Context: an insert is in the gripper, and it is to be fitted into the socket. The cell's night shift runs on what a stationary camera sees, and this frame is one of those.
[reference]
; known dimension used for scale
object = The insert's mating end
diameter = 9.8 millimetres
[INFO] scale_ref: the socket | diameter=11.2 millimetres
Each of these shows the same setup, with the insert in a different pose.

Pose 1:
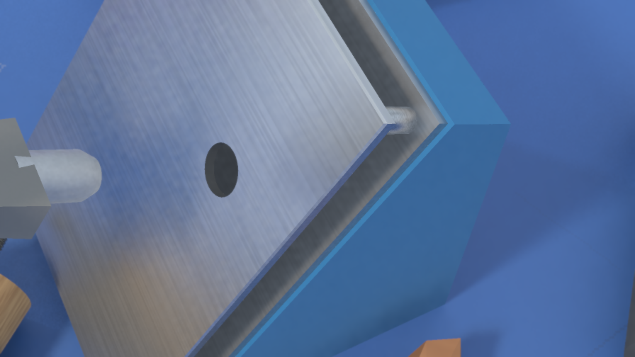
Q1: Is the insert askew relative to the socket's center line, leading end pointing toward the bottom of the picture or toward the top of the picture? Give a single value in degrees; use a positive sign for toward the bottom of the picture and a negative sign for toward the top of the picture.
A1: 0

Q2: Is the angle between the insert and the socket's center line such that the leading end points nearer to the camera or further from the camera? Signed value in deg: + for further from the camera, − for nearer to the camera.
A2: 0

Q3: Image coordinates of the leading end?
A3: (92, 175)

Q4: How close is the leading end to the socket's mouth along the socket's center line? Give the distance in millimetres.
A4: 27.1 mm

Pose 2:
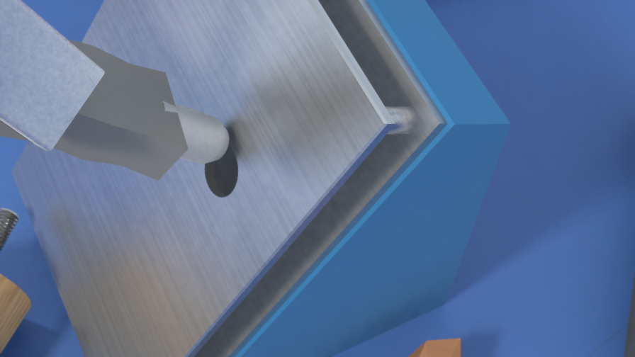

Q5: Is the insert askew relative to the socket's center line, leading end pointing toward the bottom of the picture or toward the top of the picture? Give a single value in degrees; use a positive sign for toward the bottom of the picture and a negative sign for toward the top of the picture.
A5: 15

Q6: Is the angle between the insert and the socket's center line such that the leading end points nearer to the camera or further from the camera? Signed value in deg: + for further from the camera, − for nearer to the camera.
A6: 1

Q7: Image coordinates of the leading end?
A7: (217, 143)

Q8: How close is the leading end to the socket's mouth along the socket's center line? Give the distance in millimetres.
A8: 1.6 mm

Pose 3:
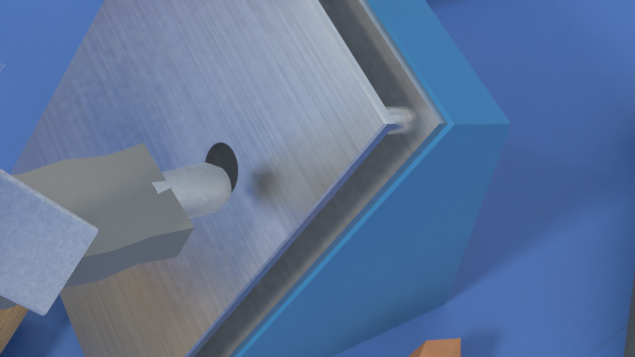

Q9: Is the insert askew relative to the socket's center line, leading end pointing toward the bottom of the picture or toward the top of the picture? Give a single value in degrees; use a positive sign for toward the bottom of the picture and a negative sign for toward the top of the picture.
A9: -9

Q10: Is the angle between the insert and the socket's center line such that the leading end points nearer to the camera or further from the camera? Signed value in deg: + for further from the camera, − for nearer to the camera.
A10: -3

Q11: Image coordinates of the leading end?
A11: (220, 184)

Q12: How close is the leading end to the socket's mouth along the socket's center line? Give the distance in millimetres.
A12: 5.3 mm

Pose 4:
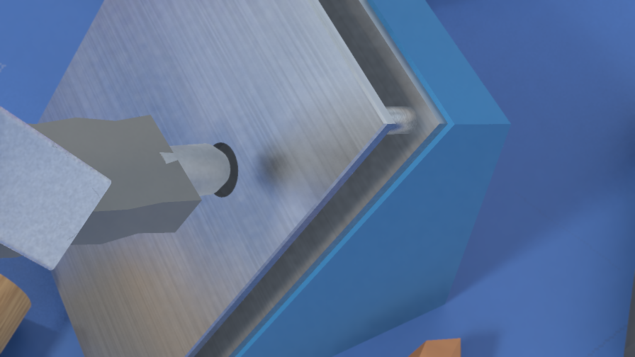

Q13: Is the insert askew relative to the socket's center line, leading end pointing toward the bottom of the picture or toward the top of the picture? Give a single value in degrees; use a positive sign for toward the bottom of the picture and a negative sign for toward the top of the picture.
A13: -2

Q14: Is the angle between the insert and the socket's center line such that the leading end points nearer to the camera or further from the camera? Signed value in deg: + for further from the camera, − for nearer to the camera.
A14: 7

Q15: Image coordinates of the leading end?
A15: (217, 168)

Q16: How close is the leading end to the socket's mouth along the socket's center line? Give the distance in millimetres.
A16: 6.5 mm

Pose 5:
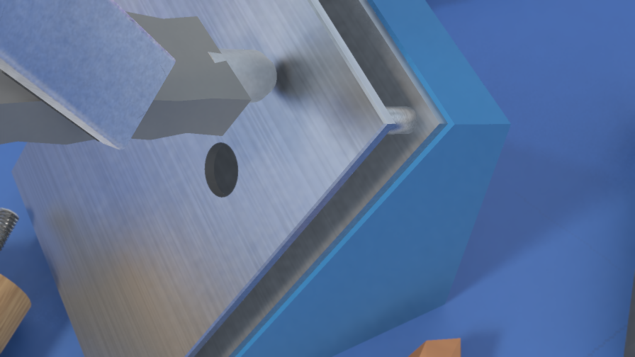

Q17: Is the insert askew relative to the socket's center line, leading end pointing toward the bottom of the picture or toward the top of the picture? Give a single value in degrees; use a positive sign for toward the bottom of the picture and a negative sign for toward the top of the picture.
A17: -2

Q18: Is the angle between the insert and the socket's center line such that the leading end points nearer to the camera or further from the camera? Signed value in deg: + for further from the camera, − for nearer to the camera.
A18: 7

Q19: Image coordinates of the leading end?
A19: (263, 76)

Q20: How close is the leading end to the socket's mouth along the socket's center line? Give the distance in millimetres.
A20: 2.3 mm
